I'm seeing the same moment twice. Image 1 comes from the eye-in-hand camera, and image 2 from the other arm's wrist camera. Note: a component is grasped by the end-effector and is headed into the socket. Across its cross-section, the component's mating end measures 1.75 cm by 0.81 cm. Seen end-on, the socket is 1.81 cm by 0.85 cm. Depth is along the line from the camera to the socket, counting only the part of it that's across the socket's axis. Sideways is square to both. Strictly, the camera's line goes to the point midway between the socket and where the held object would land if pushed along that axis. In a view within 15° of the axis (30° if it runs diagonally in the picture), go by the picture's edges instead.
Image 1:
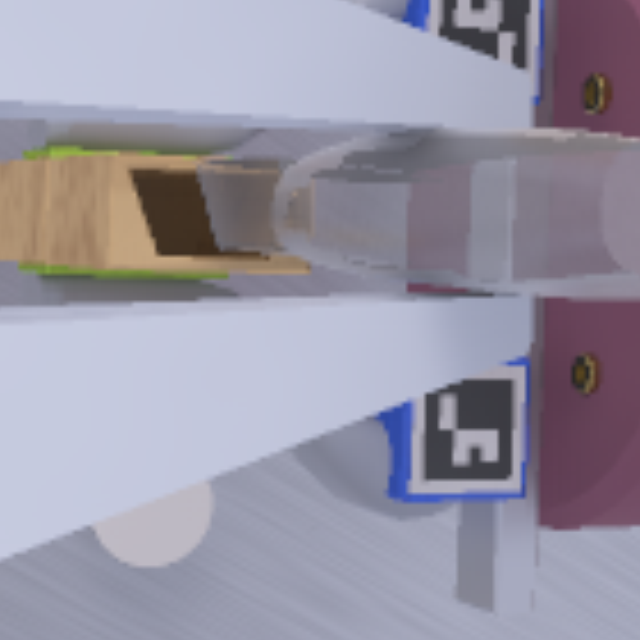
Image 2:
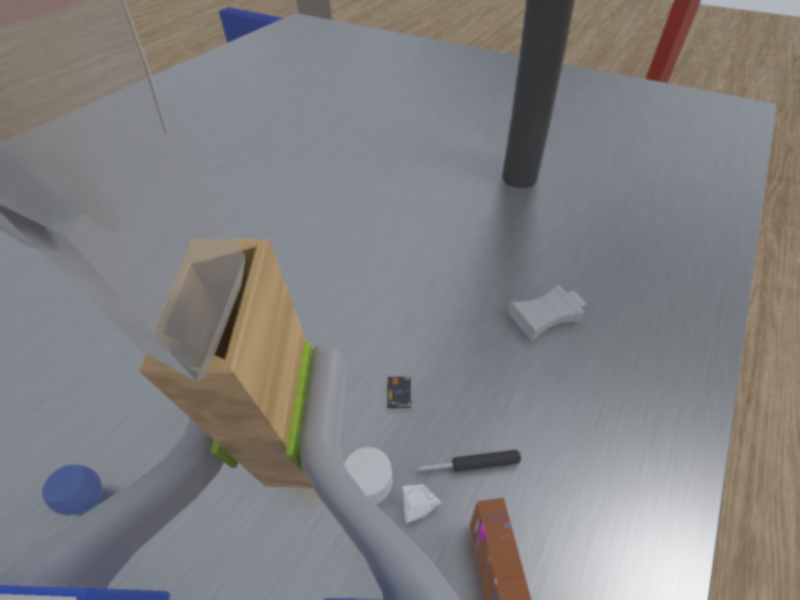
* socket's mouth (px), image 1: [215, 215]
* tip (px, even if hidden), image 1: [262, 213]
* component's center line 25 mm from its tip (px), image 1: [359, 213]
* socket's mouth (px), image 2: [209, 297]
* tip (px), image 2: [200, 325]
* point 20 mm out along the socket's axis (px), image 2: [133, 175]
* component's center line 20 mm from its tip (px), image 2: [115, 205]
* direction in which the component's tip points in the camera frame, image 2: [0.02, 0.58, 0.82]
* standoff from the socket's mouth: 1 mm
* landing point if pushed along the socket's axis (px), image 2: [202, 327]
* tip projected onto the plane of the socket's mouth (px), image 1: [260, 213]
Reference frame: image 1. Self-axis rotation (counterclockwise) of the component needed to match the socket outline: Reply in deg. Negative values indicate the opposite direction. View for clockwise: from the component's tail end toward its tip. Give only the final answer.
4
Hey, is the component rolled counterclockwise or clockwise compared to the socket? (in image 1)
clockwise
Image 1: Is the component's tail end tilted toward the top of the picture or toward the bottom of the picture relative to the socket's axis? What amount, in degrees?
0°
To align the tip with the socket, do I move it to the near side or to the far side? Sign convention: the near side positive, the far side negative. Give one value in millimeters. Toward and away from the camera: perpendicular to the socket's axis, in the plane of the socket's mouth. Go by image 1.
5
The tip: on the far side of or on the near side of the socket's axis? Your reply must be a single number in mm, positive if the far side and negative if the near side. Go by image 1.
5
